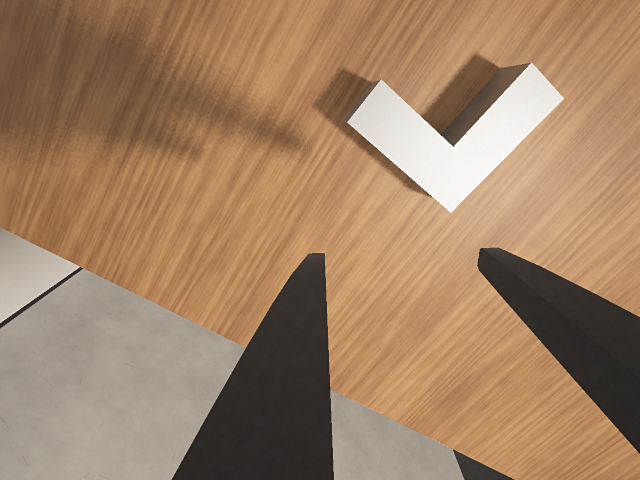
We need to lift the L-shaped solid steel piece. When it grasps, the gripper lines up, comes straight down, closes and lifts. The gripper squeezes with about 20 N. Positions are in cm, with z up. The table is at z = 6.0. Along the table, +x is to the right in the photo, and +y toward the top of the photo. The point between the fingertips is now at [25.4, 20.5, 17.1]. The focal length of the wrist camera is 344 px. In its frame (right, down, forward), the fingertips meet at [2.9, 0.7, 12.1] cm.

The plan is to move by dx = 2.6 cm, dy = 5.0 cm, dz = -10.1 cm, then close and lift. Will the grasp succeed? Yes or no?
No

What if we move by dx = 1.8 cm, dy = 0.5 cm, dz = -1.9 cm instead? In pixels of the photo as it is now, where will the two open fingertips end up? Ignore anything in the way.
[369, 229] and [505, 225]

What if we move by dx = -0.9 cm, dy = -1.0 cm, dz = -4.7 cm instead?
[305, 237] and [415, 233]

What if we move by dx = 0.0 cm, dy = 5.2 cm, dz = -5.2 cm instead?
[323, 102] and [448, 97]

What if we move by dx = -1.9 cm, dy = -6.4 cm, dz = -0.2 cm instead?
[279, 395] and [405, 392]
